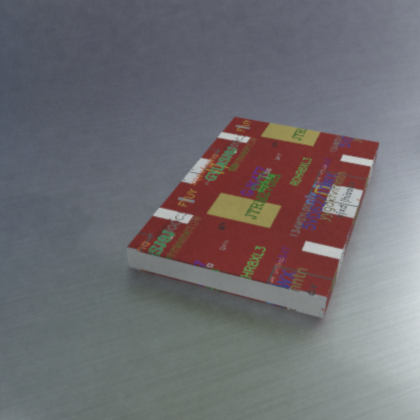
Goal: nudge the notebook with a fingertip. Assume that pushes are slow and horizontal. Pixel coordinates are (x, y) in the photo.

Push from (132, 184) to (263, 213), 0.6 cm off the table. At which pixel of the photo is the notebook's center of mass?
(270, 197)

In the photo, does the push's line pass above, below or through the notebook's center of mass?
Below it

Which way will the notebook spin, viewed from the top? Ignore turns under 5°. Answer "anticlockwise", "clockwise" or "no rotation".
anticlockwise
